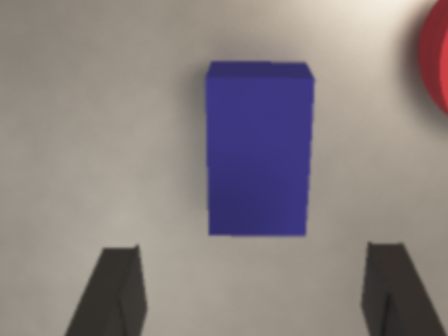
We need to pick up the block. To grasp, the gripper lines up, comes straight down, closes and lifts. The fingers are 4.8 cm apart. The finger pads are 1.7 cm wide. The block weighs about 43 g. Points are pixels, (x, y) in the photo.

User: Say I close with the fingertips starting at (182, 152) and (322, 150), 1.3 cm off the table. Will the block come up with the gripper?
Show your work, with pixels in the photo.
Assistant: Way in: clear.
The fingers overlap it by 1.3 cm from their tips.
Width at the pads: 3.2 cm
Once gripped, the pads press on it head-on.
Weight: about 43 g
Center of mass: (258, 147), 0.1 cm horizontally from the middle of where it's gripped
The pads can hold that.
Answer: Yes.
